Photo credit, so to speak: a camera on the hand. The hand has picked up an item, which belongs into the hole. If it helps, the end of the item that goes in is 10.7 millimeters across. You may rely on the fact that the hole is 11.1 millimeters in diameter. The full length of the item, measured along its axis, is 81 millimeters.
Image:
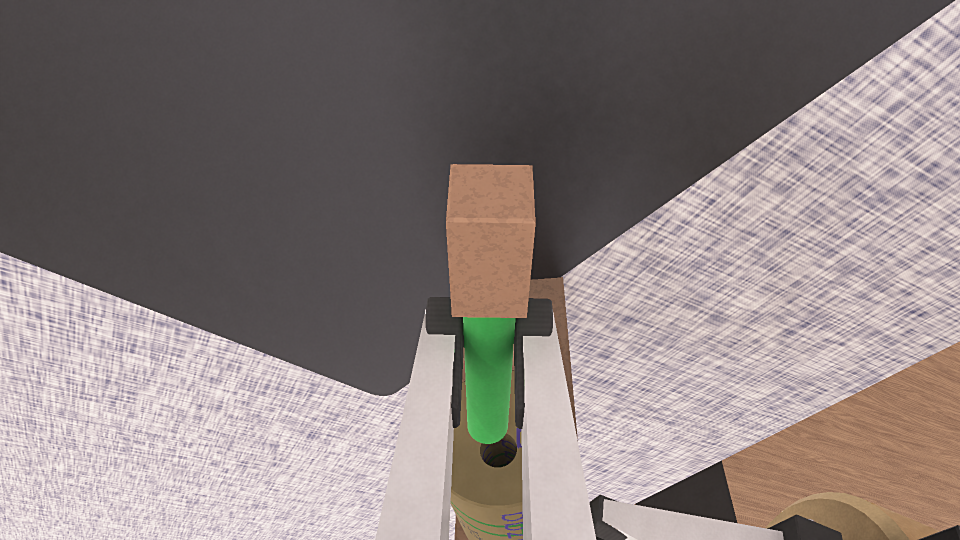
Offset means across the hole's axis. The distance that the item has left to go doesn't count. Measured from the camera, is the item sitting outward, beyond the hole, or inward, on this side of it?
Inward
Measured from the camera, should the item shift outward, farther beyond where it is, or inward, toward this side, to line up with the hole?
Outward
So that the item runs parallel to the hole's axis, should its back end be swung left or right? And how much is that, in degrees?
left, 8 degrees
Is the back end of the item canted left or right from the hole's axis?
right
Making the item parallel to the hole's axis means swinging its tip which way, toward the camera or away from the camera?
toward
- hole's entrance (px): [498, 449]
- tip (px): [487, 424]
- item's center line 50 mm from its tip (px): [489, 309]
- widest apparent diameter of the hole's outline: 38 px
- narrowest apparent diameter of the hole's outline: 35 px
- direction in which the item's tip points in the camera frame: [-0.01, 0.65, 0.76]
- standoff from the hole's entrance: 24 mm
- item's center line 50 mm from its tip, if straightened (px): [453, 308]
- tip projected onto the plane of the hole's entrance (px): [498, 462]
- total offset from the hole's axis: 4 mm
